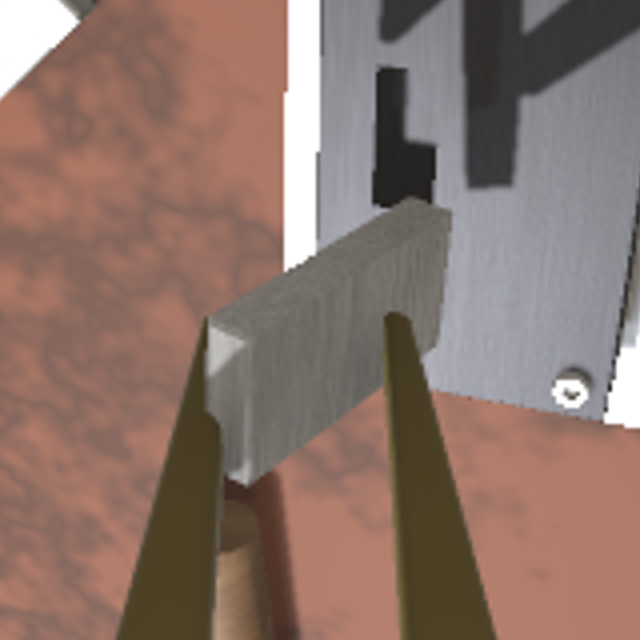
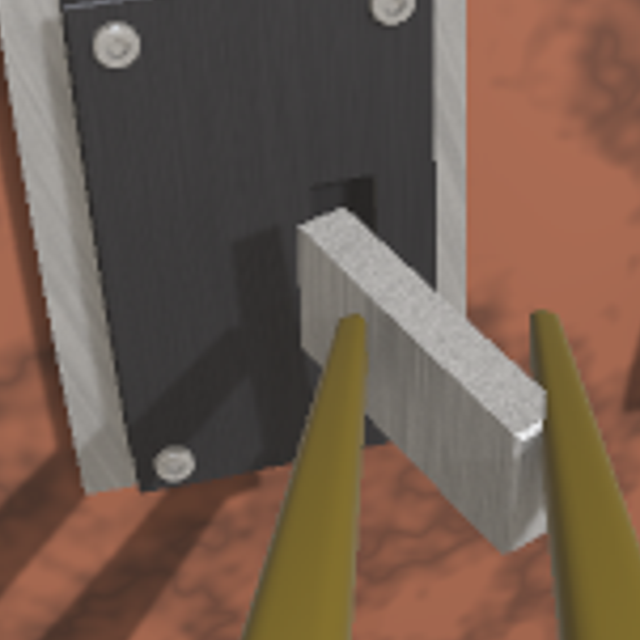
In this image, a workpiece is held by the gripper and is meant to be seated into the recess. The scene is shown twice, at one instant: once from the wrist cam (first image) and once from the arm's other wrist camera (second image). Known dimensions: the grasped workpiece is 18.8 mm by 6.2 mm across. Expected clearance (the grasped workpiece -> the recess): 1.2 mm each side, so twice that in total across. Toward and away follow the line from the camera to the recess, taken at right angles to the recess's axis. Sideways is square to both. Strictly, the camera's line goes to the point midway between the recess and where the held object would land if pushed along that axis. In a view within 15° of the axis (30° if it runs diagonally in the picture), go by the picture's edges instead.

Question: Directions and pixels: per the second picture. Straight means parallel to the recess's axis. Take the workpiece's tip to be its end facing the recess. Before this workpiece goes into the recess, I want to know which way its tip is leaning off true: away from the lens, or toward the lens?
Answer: Toward the lens
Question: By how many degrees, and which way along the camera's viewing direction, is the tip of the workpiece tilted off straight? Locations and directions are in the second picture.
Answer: 11° toward the camera
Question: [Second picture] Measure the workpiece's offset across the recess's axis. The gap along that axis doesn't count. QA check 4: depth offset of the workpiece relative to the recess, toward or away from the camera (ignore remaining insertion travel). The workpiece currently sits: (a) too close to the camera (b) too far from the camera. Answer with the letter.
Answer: a
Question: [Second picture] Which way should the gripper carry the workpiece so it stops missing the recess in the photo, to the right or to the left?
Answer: It should carry it to the right.
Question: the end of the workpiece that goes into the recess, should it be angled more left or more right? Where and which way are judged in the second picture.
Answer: right
